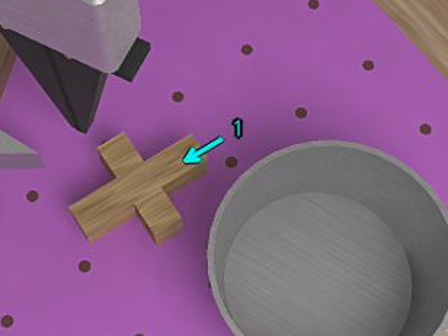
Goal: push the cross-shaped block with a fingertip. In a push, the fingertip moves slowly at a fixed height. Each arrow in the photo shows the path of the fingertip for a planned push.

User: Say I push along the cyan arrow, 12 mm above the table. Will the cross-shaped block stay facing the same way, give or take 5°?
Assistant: Yes.
